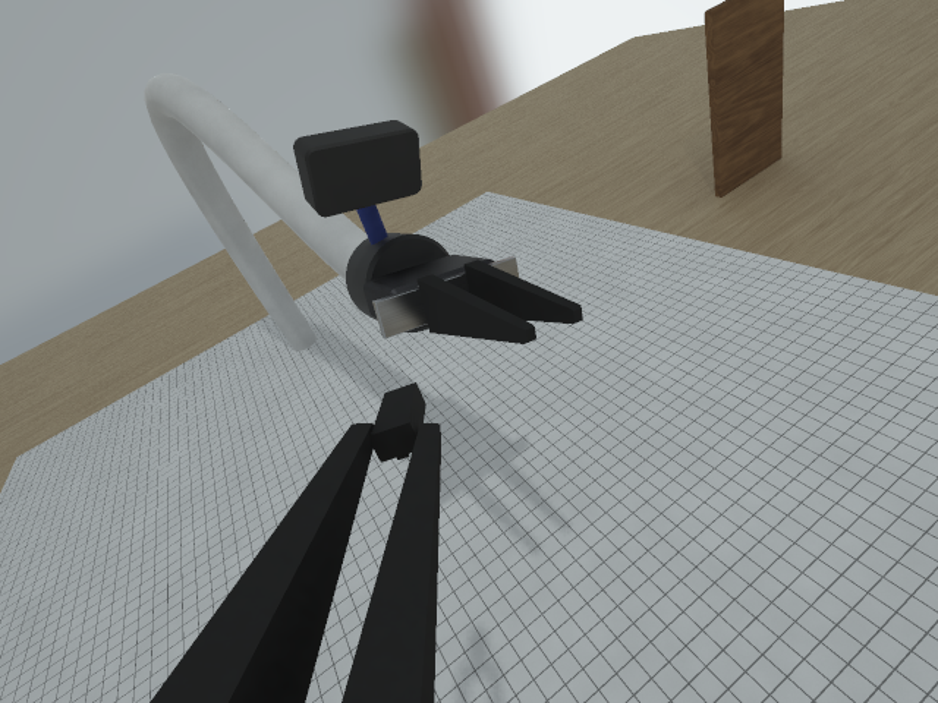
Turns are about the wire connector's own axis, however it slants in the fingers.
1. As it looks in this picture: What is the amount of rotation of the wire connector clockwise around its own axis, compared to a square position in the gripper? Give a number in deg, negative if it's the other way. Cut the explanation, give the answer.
-20

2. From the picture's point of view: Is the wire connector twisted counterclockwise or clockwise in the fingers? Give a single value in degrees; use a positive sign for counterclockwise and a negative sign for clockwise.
20

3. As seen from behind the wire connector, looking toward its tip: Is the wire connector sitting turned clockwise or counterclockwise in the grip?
counterclockwise

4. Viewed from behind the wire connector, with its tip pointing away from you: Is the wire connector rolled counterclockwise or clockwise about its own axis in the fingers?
counterclockwise
